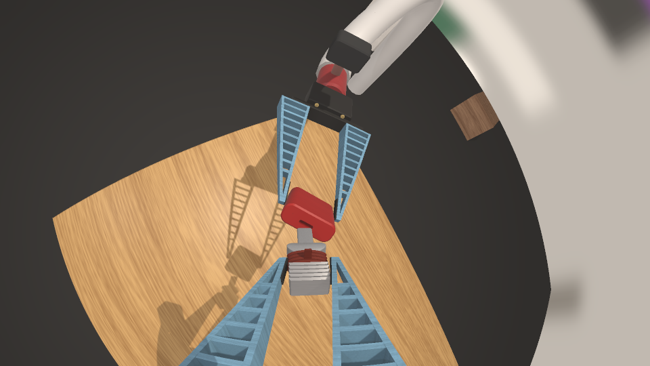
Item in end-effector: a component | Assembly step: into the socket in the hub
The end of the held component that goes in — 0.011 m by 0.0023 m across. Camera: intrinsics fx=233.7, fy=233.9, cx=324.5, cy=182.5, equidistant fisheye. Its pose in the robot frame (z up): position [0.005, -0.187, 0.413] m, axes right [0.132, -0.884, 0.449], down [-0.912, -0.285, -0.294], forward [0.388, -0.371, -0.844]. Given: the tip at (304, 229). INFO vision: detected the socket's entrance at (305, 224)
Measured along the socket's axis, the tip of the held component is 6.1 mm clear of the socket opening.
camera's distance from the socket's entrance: 18.0 cm
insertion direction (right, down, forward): [-0.02, -0.27, 0.96]
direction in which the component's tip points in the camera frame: [-0.13, -0.46, 0.88]
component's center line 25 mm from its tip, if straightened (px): (302, 246)
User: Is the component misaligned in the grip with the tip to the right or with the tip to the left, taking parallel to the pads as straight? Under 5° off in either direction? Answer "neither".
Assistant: left
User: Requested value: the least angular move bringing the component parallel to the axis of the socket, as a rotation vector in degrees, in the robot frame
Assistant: [-6, 8, -8]
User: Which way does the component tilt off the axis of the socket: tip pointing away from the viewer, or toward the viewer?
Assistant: toward
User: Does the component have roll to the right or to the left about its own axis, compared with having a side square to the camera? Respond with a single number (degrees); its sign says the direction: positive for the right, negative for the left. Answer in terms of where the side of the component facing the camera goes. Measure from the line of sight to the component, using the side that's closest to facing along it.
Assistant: +5.3
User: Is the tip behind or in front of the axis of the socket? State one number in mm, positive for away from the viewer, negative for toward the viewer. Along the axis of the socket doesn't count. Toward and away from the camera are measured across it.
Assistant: +1.0
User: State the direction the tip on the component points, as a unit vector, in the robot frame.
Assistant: [0.74, -0.08, -0.66]
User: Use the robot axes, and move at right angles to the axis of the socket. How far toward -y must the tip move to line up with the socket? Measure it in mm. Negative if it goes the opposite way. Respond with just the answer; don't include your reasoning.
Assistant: +0.5
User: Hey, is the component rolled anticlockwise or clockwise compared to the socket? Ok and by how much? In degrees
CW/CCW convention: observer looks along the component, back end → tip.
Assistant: anticlockwise, 27.9°
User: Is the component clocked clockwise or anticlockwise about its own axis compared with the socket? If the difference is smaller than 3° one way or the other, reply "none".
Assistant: anticlockwise
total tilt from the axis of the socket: 13.3°
